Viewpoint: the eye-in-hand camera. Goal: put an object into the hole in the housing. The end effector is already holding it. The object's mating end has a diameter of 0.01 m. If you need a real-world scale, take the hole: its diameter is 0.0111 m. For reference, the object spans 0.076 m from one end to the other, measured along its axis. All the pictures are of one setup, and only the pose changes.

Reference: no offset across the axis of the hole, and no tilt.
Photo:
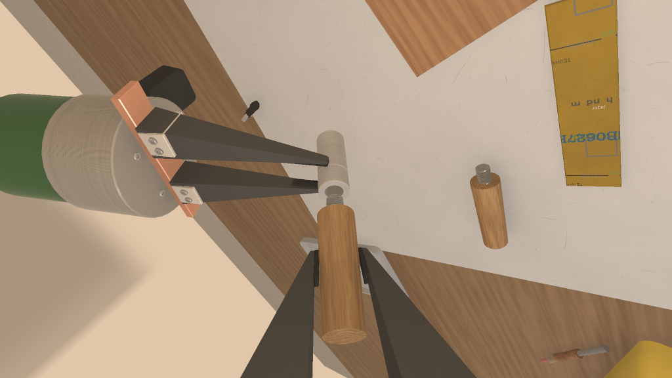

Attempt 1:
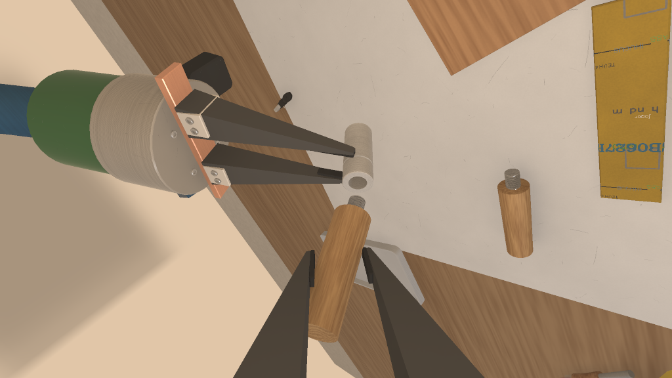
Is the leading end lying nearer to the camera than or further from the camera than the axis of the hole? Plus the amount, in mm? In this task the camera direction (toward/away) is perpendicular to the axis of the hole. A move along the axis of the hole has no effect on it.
Further, 1.6 mm
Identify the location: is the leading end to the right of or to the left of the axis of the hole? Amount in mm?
0.0 mm
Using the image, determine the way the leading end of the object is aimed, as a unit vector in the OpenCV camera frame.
[0.27, -0.72, 0.64]
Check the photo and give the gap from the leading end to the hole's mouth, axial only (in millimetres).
12.3 mm

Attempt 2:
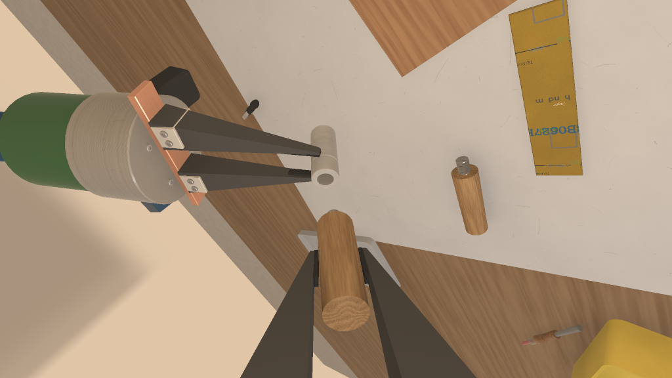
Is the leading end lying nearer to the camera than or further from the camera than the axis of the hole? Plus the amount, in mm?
Further, 1.0 mm
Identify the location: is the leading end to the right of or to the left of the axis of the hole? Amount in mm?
Right, 3.9 mm
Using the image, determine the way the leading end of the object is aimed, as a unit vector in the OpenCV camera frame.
[-0.07, -0.43, 0.90]
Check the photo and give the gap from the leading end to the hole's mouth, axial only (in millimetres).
30.0 mm
